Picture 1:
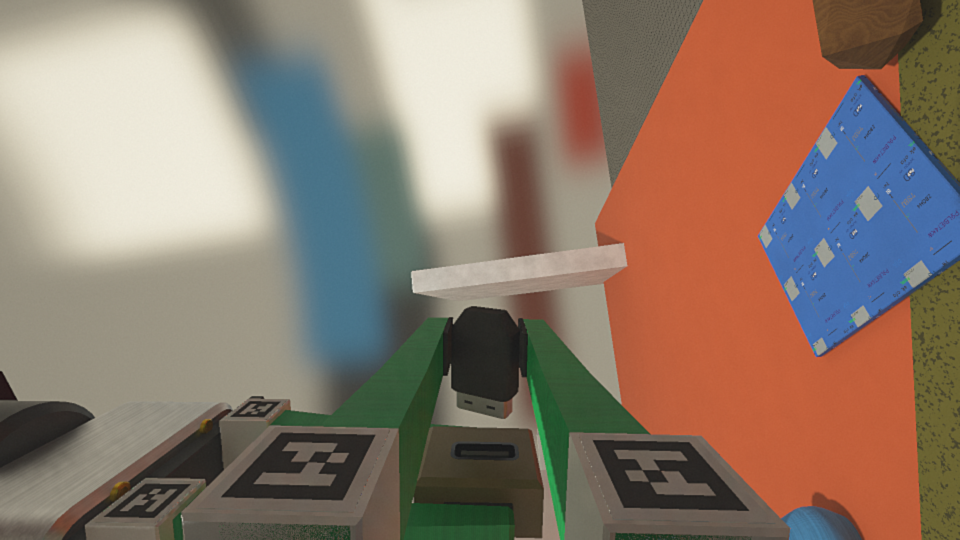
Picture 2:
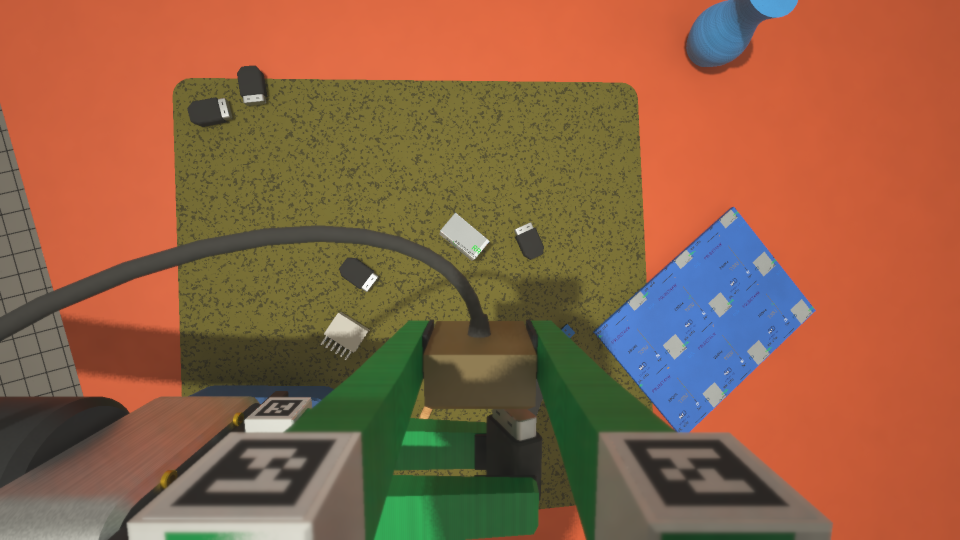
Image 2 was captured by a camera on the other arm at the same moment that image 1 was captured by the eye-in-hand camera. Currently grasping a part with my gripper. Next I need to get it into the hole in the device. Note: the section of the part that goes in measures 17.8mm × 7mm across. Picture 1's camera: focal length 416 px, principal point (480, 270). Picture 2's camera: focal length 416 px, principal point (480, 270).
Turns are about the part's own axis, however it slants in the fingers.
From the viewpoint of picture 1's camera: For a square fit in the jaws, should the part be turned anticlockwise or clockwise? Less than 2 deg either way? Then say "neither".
Anticlockwise
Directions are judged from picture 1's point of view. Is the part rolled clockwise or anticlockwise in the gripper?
Clockwise
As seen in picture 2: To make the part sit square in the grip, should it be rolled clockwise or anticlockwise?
Clockwise
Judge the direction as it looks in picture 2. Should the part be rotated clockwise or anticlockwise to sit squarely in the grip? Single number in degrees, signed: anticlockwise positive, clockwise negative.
-25
